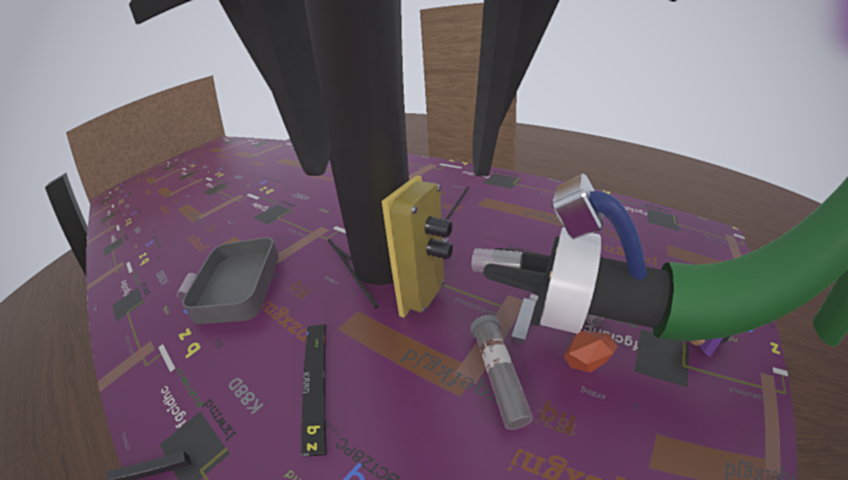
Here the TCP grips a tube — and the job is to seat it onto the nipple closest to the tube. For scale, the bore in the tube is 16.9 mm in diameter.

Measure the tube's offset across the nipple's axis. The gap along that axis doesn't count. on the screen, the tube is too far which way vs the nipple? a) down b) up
a
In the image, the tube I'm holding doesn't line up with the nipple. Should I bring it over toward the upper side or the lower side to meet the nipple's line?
upper
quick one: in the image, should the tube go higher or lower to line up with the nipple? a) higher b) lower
a
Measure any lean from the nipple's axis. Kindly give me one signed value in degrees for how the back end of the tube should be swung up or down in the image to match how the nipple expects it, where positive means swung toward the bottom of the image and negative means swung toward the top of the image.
+7°
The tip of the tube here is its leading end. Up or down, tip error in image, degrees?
Down 7°
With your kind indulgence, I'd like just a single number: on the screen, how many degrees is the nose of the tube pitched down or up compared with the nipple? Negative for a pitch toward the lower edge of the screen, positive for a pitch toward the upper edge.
-7°
